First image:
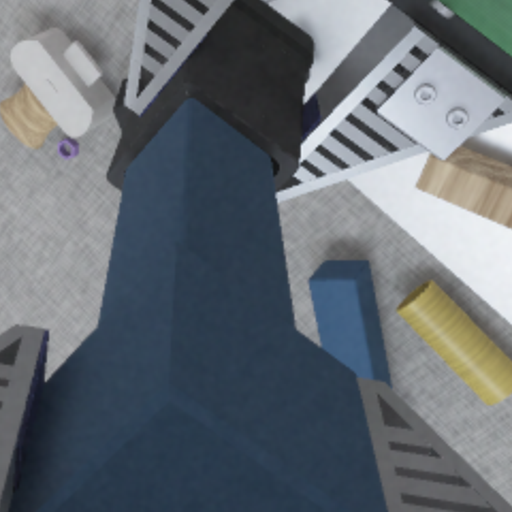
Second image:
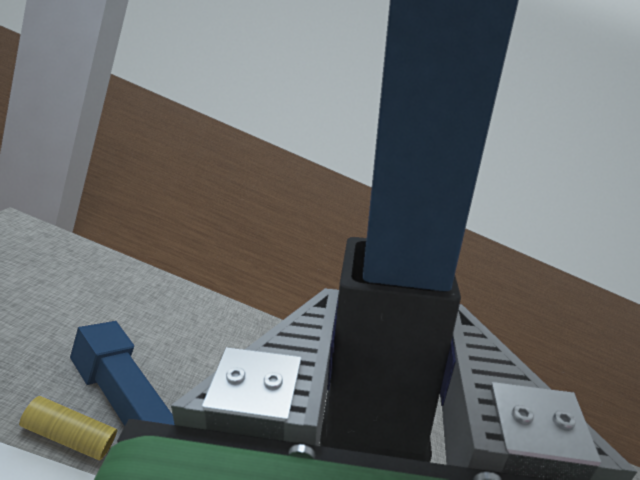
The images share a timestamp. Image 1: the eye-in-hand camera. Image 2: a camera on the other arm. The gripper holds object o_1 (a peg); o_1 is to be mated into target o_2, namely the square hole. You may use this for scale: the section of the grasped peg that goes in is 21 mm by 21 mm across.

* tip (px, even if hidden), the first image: x=197, y=165
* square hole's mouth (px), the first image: x=199, y=172
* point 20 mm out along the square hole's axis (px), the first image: x=187, y=224
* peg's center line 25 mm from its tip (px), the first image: x=196, y=218
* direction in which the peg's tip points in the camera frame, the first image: [0.16, -0.44, 0.88]
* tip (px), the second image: x=406, y=262
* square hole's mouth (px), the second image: x=398, y=264
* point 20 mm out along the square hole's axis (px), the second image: x=409, y=191
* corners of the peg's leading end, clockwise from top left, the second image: x=371, y=237, x=443, y=245, x=448, y=291, x=365, y=281
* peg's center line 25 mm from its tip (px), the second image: x=420, y=173
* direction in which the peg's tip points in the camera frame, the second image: [-0.03, 0.83, 0.56]
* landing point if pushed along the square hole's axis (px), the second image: x=405, y=268
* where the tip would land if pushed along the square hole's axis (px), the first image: x=198, y=161

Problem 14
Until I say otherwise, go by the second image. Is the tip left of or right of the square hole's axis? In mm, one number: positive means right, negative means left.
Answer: 2

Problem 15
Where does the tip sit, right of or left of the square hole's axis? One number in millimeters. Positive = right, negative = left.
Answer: 2

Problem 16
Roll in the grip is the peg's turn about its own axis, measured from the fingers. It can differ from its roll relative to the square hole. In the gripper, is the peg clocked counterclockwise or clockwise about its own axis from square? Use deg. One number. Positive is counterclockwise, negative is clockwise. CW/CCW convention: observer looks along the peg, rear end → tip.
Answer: -31

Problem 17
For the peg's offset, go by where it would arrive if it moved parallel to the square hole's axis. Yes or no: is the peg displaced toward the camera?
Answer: Yes

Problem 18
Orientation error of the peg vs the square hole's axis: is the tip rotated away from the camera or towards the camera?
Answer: away

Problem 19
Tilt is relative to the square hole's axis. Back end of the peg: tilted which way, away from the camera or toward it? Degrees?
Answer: Toward the camera, 9°
